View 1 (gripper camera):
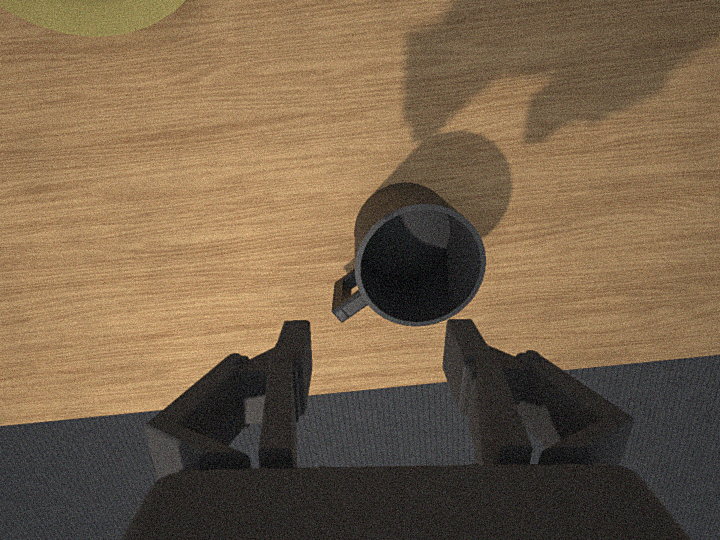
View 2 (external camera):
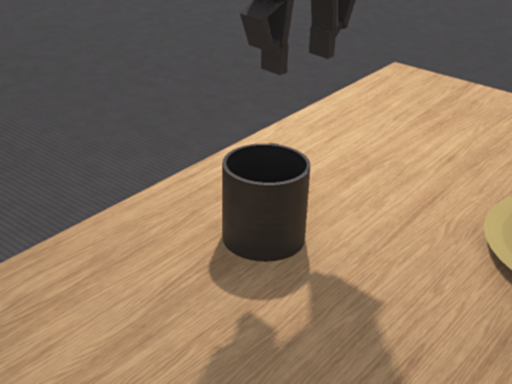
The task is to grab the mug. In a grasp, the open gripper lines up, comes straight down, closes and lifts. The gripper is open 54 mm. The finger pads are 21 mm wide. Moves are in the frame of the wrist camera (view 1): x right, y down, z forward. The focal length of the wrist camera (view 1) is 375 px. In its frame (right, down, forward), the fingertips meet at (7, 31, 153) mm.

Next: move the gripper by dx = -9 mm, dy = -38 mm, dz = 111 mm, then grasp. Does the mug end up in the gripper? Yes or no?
Yes
